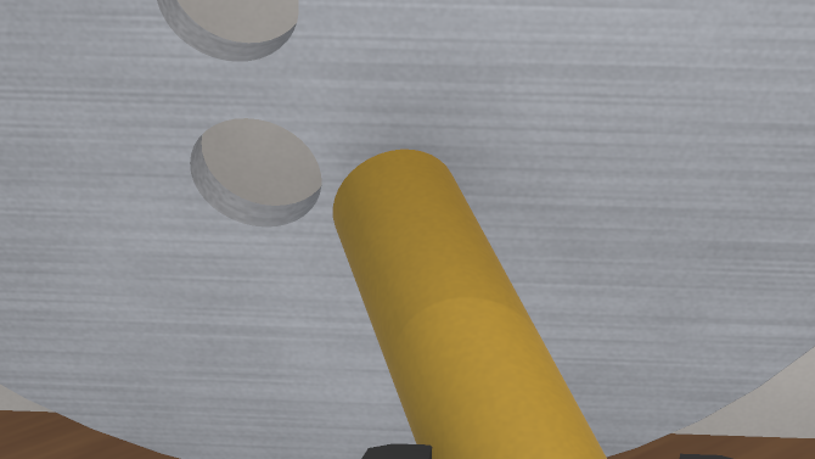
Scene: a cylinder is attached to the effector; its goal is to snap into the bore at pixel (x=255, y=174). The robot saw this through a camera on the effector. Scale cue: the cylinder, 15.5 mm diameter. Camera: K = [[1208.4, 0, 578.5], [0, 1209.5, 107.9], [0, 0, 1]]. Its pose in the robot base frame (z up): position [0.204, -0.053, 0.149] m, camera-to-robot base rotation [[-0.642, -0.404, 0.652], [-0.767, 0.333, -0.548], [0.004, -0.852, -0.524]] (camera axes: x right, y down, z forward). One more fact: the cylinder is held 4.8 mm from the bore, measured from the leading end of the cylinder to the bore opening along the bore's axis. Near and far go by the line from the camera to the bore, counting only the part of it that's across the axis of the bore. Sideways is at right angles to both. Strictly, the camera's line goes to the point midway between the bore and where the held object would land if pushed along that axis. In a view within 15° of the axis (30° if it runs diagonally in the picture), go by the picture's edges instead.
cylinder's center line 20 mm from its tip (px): (441, 303)
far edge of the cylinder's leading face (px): (378, 255)
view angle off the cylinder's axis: 37°
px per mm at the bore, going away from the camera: 6.3
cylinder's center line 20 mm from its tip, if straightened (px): (363, 312)
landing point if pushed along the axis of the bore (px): (402, 181)
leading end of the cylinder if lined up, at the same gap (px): (245, 196)

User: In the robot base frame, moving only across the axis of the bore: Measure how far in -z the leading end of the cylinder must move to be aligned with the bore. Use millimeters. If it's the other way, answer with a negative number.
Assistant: -0.4

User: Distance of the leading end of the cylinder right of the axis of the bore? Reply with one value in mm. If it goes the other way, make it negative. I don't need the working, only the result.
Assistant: +17.3

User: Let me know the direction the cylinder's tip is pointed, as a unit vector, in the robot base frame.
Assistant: [0.95, -0.31, -0.01]

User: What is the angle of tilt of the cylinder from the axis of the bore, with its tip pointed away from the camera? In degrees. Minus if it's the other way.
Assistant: +10

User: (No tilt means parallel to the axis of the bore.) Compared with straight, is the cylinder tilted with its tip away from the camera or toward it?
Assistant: It's tilted with its tip away from the camera.

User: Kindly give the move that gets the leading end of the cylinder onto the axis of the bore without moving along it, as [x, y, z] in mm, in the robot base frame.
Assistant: [12.5, 13.7, 0.4]

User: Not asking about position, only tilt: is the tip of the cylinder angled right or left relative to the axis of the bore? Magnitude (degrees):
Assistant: 22° left

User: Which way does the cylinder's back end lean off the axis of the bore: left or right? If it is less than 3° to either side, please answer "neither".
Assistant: right
